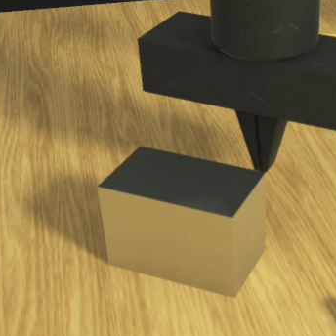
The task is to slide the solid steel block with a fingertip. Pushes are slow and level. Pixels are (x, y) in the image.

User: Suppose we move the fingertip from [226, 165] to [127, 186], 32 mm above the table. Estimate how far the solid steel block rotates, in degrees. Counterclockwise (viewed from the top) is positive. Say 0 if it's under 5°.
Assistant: 25

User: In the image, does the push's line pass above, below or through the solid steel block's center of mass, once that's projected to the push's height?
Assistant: Above it

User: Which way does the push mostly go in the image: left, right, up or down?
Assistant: left
